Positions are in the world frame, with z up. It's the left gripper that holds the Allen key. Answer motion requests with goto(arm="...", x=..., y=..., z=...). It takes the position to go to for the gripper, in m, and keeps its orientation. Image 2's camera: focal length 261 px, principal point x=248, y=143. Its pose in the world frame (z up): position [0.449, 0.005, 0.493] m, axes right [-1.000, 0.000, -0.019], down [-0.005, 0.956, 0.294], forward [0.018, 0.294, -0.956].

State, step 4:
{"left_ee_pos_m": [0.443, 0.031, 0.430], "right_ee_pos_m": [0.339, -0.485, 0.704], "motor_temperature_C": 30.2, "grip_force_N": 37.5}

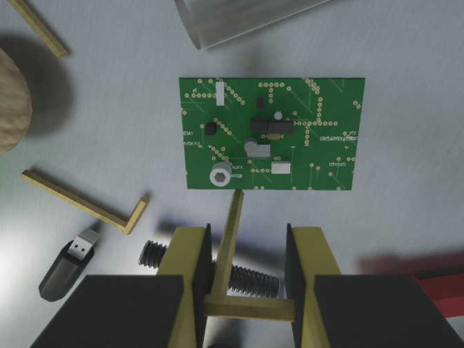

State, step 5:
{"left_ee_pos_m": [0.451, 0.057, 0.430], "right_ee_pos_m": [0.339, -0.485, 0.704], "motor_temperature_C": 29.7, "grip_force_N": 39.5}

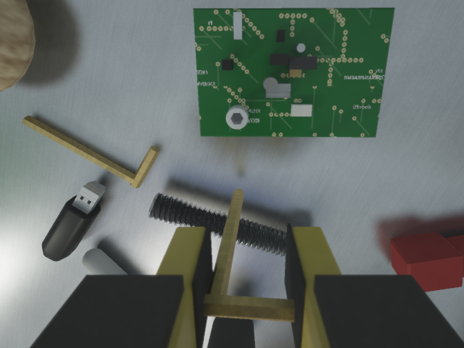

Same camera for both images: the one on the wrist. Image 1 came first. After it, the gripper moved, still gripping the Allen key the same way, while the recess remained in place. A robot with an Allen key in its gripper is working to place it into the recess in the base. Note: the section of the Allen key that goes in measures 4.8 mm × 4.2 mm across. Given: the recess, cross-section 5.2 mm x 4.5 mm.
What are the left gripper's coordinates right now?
[0.451, 0.057, 0.430]

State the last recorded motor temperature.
29.7 C

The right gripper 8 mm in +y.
goto(arm="right", x=0.339, y=-0.477, z=0.704)

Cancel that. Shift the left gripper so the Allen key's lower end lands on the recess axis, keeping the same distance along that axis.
goto(arm="left", x=0.451, y=0.024, z=0.430)
